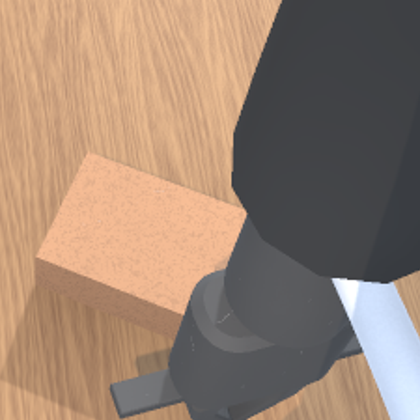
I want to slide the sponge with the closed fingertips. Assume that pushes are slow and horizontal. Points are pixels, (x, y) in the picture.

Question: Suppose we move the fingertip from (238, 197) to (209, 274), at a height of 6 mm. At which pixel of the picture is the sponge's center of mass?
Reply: (156, 254)

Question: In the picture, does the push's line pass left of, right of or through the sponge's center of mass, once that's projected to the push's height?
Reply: Right of it

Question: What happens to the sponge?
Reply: It slides, and turns clockwise by about 30° (seen from above).
